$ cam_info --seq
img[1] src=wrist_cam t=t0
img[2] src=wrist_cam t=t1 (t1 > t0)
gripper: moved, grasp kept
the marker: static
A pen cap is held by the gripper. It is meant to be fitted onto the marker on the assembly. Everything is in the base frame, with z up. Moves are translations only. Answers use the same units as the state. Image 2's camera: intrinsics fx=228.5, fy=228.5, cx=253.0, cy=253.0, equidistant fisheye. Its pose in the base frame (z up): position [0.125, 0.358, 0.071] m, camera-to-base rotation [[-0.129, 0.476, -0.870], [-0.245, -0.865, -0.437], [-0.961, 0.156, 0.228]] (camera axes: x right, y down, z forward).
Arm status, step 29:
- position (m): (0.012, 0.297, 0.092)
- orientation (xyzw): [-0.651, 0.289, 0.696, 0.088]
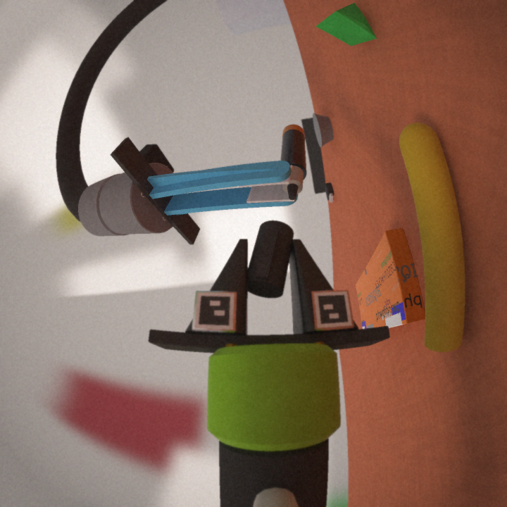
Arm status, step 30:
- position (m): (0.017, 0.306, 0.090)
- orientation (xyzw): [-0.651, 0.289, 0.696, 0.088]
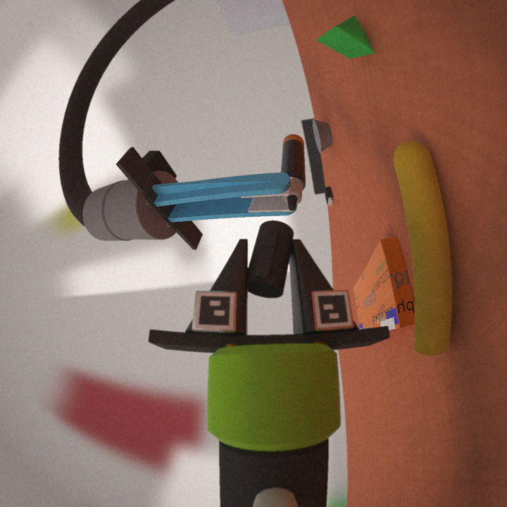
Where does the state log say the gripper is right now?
(0.017, 0.306, 0.090)

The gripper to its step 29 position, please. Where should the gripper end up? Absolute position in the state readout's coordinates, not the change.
(0.012, 0.297, 0.092)
